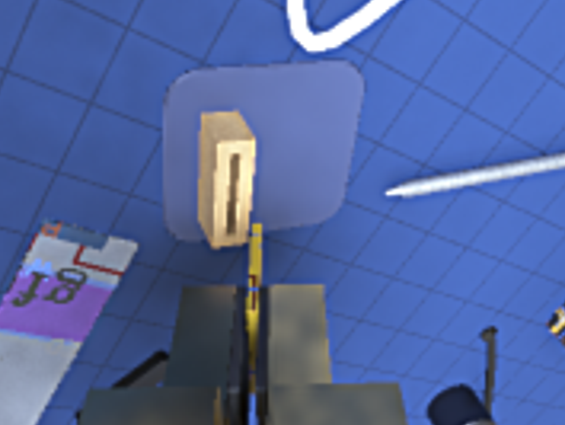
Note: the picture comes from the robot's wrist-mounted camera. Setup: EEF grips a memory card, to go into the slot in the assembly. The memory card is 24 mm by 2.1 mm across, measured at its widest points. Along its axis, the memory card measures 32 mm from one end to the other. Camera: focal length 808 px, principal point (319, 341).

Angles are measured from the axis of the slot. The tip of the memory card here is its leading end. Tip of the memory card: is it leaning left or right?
Right.
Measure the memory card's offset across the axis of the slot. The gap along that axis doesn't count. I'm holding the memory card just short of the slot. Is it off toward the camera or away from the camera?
It's off away from the camera.
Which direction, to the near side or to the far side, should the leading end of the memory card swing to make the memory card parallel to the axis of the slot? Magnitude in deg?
near side, 13 degrees
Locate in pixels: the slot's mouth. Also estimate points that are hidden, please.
(233, 196)
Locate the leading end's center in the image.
(257, 265)
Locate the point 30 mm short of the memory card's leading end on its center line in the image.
(254, 348)
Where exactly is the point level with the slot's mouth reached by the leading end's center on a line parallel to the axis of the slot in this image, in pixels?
(228, 211)
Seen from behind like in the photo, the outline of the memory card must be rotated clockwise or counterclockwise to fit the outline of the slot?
clockwise
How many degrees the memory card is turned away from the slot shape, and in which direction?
5° counterclockwise
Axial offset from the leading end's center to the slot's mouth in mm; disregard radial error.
22.1 mm
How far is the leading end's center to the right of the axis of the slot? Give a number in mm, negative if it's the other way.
-2.9
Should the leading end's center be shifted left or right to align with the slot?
right
